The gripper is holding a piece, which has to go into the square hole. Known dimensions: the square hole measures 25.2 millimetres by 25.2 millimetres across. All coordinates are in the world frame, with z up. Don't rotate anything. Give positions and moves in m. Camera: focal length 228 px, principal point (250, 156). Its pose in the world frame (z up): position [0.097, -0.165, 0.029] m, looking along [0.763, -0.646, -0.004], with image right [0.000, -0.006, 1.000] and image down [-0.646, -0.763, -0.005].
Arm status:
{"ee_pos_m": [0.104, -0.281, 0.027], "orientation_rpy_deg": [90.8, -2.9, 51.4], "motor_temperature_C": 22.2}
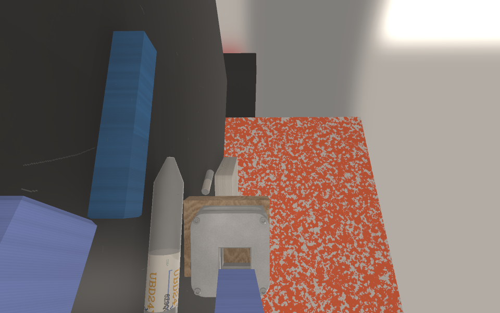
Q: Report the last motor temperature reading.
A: 22.2 C

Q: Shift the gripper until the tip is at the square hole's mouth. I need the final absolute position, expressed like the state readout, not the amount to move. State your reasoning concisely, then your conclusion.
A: Now at [0.104, -0.281, 0.027]
Move by [0.026, -0.026, -0.003]
x: 0.104 + 0.026 = 0.130
y: -0.281 - 0.026 = -0.307
z: 0.027 - 0.003 = 0.024
So: [0.130, -0.307, 0.024]
